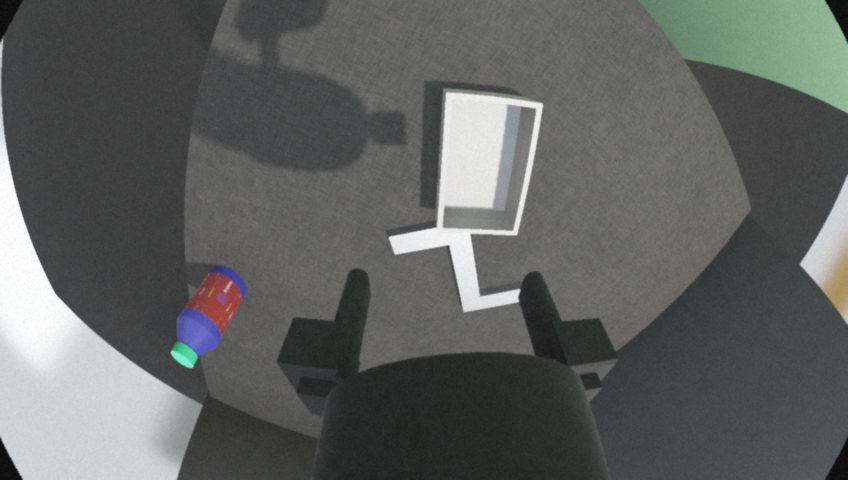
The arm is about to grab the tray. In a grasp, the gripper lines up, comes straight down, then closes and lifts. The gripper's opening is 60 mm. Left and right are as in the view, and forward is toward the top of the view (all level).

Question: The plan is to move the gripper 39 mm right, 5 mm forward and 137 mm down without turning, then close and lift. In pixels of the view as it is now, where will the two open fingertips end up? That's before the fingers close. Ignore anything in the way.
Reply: (448, 158) and (521, 162)

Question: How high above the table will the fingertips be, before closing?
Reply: 20 mm

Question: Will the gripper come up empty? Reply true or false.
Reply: true

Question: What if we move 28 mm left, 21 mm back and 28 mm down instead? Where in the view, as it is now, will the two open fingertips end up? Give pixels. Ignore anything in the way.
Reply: (331, 275) and (446, 278)

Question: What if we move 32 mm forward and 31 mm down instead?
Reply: (374, 177) and (514, 181)

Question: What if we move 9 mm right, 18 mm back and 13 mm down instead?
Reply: (397, 294) and (522, 294)

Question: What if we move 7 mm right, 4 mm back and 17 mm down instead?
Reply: (393, 264) and (524, 266)

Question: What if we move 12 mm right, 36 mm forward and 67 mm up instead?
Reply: (358, 415) and (680, 376)

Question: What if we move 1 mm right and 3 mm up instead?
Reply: (370, 290) and (523, 292)

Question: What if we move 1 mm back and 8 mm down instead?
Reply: (373, 273) and (515, 275)

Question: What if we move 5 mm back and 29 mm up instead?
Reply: (360, 353) and (534, 352)
